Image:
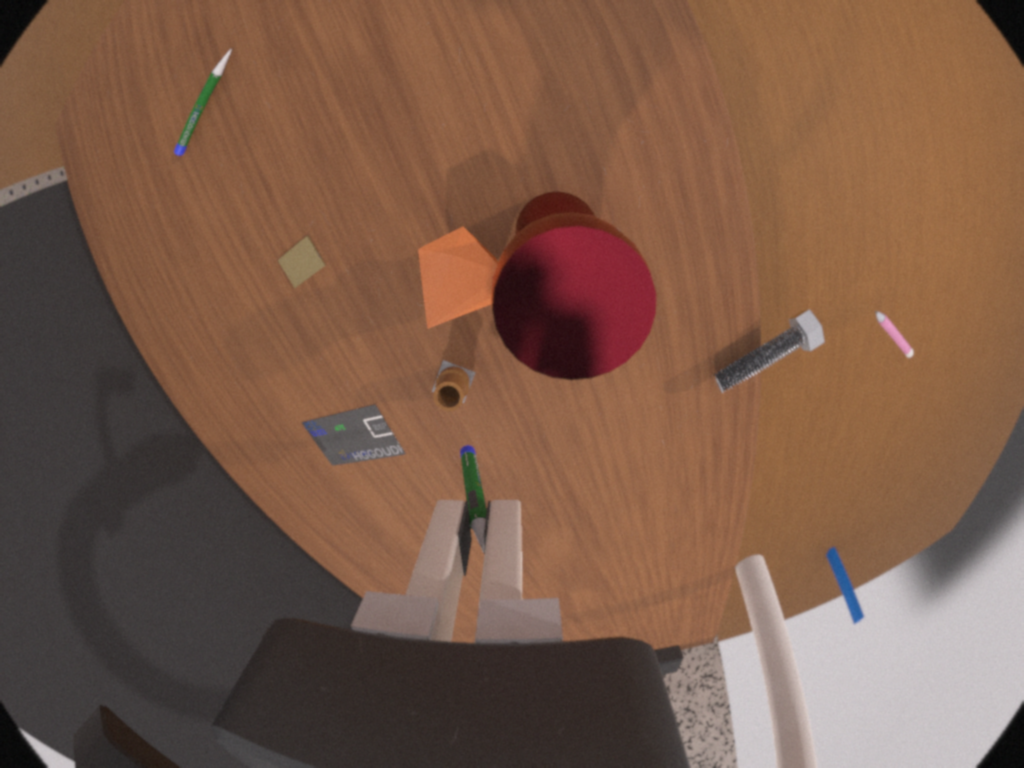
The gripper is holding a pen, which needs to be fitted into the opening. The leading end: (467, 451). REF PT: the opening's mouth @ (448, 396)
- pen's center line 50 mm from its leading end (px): (475, 500)
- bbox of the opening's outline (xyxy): [437, 385, 459, 407]
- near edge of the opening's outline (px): (450, 385)
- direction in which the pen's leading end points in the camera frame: [-0.18, -0.33, 0.93]
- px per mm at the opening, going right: 1.7
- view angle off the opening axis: 18°
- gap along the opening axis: 9.0 mm
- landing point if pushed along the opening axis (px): (468, 444)
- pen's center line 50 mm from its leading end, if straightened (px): (463, 494)
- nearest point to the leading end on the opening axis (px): (447, 401)
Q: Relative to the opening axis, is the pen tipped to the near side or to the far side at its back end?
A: far side
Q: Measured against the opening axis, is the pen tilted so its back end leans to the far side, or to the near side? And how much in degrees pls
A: far side, 3°
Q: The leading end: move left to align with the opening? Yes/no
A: yes
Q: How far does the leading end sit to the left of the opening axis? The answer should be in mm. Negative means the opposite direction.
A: -17.6
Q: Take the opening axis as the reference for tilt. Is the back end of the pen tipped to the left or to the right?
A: right
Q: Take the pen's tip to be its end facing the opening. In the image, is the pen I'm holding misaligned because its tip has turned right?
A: No
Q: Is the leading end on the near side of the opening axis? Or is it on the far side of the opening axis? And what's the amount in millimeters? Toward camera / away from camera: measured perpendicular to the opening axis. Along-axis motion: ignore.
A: far side, 28.5 mm
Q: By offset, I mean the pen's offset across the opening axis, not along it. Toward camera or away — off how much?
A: 28.5 mm away from the camera.
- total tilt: 8°
